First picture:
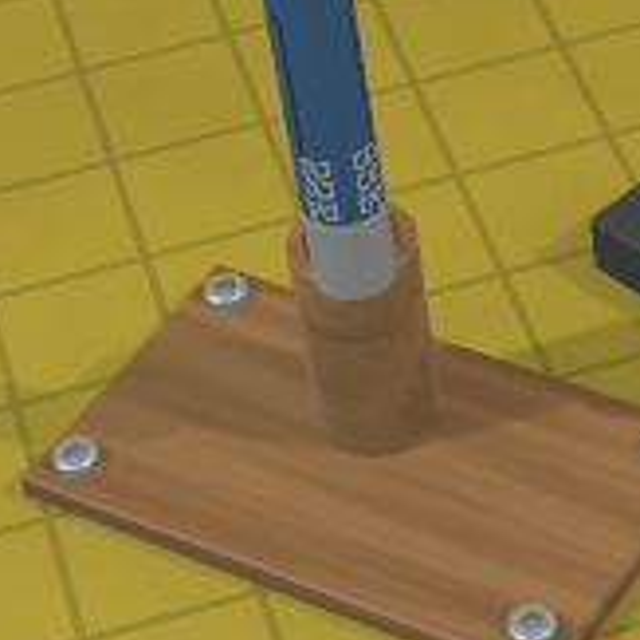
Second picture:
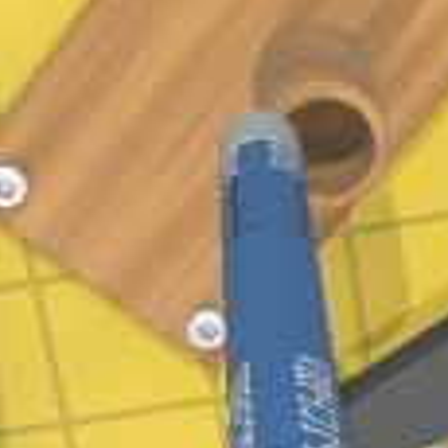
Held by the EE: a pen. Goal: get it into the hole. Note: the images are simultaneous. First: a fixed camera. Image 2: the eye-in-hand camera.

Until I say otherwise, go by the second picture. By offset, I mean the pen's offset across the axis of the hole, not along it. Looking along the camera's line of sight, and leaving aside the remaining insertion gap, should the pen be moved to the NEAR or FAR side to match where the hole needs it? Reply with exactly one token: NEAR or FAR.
FAR

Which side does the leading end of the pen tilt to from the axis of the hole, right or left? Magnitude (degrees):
0°
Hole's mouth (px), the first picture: [350, 237]
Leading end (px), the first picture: [356, 278]
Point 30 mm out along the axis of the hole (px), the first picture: [319, 43]
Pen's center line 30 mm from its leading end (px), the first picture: [322, 84]
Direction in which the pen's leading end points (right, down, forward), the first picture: [0.09, 0.70, 0.71]
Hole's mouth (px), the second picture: [324, 148]
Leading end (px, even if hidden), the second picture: [259, 148]
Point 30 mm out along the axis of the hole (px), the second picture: [340, 230]
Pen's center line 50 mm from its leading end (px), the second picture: [273, 294]
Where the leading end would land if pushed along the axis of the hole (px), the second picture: [259, 148]
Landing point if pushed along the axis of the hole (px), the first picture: [356, 279]
